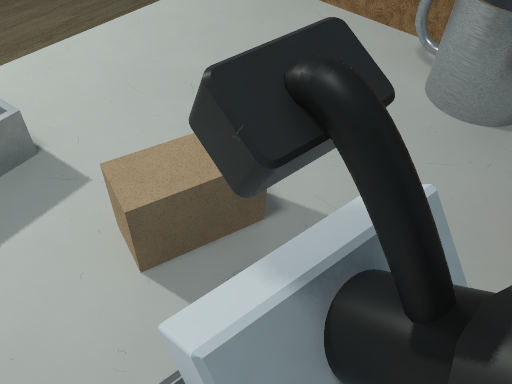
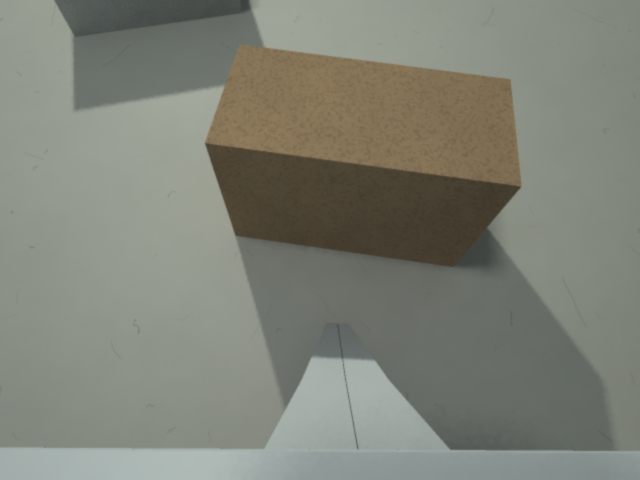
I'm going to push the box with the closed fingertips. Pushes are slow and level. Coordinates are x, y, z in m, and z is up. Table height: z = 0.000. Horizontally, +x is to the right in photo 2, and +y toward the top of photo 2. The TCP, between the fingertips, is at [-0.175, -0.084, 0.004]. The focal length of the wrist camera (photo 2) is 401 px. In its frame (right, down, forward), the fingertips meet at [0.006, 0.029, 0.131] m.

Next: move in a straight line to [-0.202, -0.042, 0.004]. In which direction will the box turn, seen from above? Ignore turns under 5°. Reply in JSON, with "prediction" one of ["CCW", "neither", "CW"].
{"prediction": "CW"}

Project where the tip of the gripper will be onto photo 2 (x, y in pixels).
[263, 216]

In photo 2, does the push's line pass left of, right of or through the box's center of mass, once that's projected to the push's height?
Left of it
